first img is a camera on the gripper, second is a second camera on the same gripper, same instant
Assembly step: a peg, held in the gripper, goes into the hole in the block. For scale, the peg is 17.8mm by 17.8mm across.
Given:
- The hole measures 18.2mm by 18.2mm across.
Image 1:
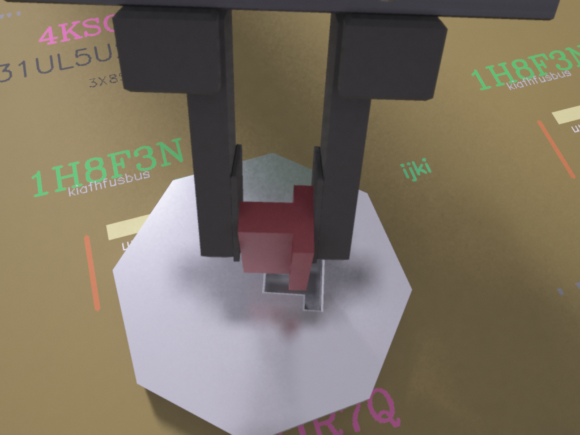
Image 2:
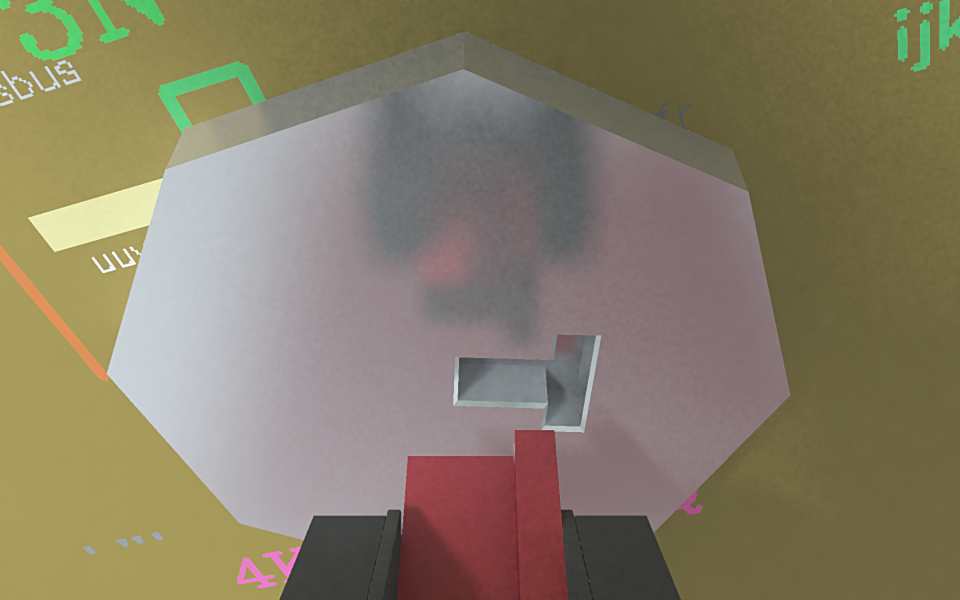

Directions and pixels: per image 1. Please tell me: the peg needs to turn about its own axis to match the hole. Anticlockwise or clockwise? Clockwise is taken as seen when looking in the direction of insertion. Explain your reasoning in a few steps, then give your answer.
Across its tip, its midline runs from (244, 259) to (305, 260)
Matched to the hole, that would run from (244, 258) to (305, 262)
So it's rolled about 3° anticlockwise
Answer: clockwise
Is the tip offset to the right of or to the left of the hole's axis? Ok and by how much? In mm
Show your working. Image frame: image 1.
Tip at (275, 260), hole at (293, 280)
Gap along the axis ≈ 16.8 mm
Pushed straight in, it lands at (274, 278)
Its miss has a component of 19.0 px to the left
Scale that way ≈ 3.13 px/mm
Offset = 19.0 / 3.13 = 6.1 mm
Answer: 6.1 mm left
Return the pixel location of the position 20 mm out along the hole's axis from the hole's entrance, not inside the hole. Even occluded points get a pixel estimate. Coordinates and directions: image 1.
(296, 258)
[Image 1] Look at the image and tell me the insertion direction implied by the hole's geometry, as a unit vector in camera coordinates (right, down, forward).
[-0.03, 0.42, 0.91]
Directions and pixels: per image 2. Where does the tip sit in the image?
(480, 477)
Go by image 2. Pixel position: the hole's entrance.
(523, 384)
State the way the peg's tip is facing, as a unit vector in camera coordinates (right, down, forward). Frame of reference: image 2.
[0.00, -0.66, 0.75]
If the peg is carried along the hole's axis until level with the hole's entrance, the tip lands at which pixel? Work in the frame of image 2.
(480, 381)
